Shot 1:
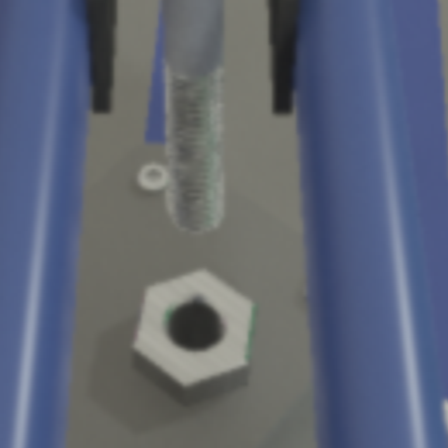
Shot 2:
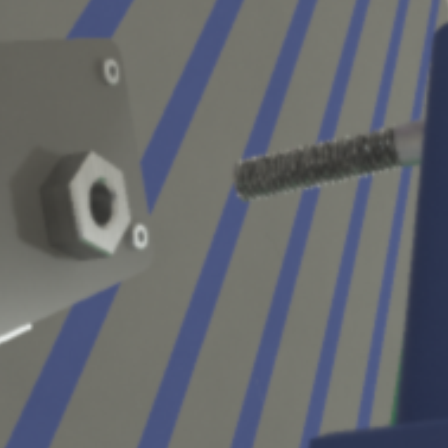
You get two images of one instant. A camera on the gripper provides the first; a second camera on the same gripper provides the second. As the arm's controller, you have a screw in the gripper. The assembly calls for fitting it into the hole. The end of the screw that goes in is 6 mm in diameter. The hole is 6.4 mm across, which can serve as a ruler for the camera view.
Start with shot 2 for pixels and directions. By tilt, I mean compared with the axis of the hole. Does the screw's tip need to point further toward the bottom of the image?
No
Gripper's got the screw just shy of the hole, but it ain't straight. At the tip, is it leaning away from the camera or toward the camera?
Toward
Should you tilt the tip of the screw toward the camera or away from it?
away
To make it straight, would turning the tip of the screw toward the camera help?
No
